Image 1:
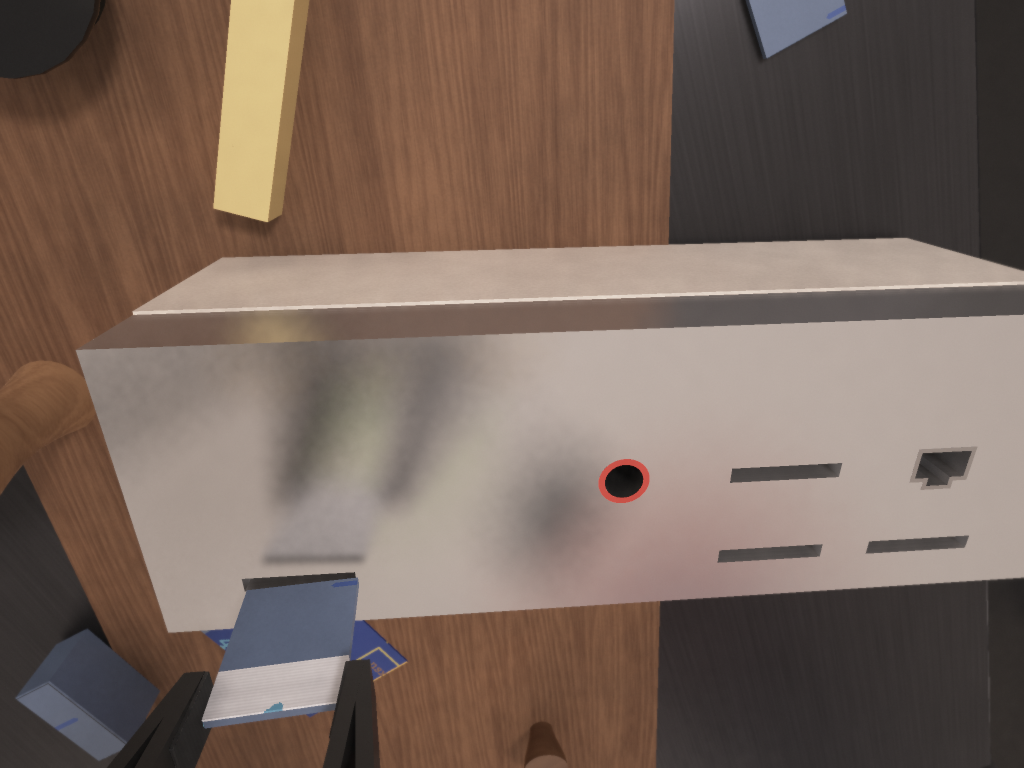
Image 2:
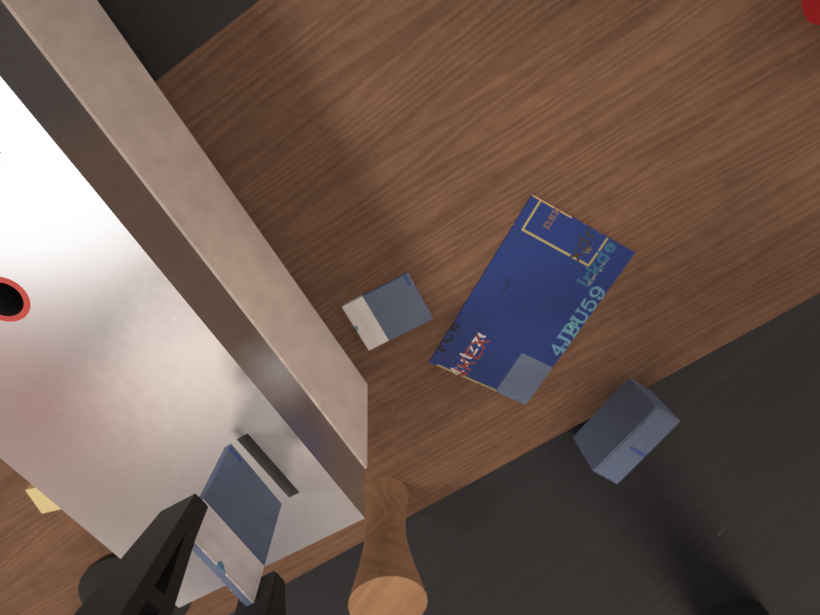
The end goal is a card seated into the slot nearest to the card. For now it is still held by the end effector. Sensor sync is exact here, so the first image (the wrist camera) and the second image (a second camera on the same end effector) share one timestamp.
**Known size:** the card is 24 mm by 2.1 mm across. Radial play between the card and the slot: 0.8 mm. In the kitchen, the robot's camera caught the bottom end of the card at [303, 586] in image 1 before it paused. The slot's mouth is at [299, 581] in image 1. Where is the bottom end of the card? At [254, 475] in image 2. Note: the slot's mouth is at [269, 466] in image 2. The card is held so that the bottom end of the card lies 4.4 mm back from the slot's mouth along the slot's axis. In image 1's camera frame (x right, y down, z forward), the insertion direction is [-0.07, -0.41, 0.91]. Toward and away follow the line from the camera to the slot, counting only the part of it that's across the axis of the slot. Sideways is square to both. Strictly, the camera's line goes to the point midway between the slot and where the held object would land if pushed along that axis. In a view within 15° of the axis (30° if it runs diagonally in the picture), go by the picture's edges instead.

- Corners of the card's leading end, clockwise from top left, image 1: [247, 589], [358, 576], [359, 584], [248, 596]
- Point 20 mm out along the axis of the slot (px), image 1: [275, 651]
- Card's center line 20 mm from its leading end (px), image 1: [287, 659]
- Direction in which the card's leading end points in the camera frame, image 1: [-0.14, -0.41, 0.90]
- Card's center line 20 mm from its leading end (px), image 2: [233, 529]
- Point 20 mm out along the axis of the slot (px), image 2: [254, 521]
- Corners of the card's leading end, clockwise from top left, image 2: [225, 446], [231, 443], [281, 503], [275, 506]
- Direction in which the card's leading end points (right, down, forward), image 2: [-0.05, -0.33, 0.94]
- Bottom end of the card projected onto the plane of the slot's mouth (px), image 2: [257, 464]
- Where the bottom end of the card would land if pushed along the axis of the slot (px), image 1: [308, 573]
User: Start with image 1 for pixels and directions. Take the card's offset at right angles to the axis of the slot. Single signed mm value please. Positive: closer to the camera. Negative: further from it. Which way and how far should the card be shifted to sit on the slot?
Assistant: -3.1
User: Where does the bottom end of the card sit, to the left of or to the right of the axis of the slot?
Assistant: Right
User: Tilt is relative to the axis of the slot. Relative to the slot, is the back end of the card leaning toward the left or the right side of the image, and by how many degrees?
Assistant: Toward the right side, 4 degrees
